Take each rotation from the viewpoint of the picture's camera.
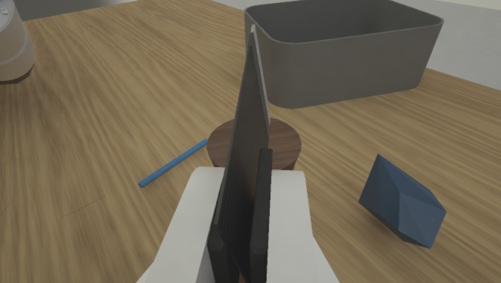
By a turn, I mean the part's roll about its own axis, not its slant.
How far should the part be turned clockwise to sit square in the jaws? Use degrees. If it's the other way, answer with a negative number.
8.0

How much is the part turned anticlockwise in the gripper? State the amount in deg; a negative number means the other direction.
8.0
